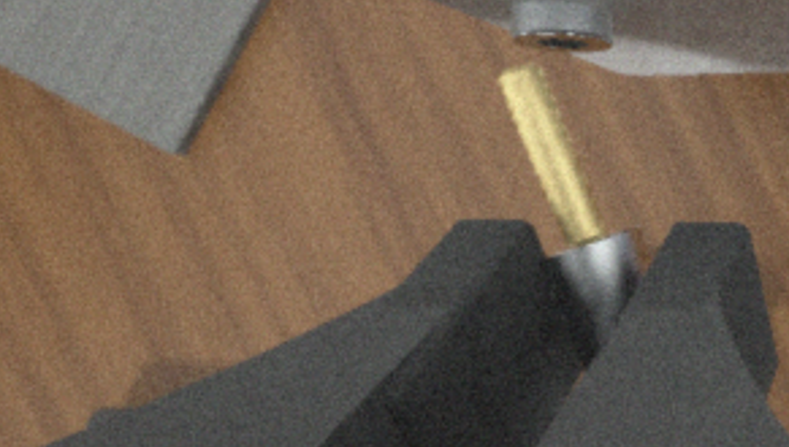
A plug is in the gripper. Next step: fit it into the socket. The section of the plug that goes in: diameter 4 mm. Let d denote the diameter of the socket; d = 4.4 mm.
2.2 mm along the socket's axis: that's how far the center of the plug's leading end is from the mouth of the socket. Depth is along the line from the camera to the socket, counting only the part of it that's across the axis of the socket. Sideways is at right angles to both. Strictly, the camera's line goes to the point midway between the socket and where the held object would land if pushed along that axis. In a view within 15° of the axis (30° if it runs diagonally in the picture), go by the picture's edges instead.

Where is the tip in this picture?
x=517, y=68
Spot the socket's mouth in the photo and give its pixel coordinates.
x=563, y=43
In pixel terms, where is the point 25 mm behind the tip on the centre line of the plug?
x=616, y=308
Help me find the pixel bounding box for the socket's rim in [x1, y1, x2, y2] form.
[537, 38, 589, 47]
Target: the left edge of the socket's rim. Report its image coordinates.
x=537, y=41
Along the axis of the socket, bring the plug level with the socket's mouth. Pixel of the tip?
x=516, y=45
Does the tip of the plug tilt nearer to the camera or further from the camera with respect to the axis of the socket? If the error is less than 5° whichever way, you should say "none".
none
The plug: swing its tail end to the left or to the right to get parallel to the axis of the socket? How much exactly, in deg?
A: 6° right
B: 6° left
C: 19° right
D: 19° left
D
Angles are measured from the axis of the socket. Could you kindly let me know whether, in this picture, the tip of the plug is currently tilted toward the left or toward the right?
The tip is tilted toward the left.
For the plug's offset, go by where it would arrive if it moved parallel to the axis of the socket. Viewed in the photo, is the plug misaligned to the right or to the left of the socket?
Left
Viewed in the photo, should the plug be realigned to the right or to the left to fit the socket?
Right
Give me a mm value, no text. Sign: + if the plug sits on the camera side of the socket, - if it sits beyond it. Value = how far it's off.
-2.8
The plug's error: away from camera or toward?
Away from the camera.
